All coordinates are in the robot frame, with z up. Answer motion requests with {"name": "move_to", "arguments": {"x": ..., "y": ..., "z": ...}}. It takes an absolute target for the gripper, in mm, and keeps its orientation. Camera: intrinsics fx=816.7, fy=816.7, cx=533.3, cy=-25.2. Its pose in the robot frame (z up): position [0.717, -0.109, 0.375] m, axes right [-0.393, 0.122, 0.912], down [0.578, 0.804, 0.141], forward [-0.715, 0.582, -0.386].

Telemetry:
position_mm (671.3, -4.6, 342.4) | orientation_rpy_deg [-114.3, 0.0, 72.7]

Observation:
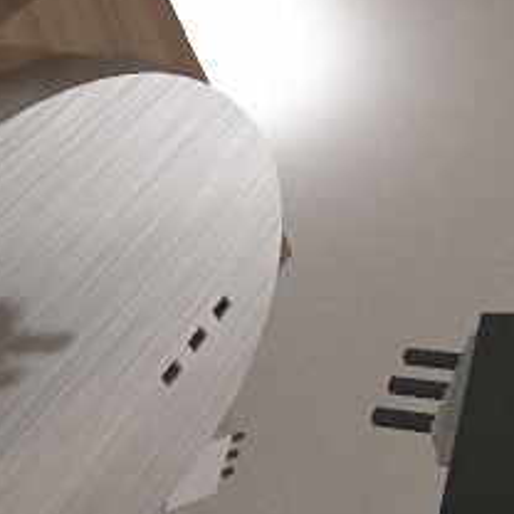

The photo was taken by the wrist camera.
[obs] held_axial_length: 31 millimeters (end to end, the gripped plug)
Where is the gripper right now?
(671.3, -4.6, 342.4)
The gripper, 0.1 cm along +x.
{"name": "move_to", "arguments": {"x": 672.3, "y": -4.6, "z": 342.4}}
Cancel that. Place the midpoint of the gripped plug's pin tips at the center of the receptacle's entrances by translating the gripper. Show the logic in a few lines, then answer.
Now at (671.3, -4.6, 342.4)
Move by (4.8, -2.4, -28.4)
x: 671.3 + 4.8 = 676.1
y: -4.6 - 2.4 = -7.0
z: 342.4 - 28.4 = 314.0
Answer: {"name": "move_to", "arguments": {"x": 676.1, "y": -7.0, "z": 314.0}}
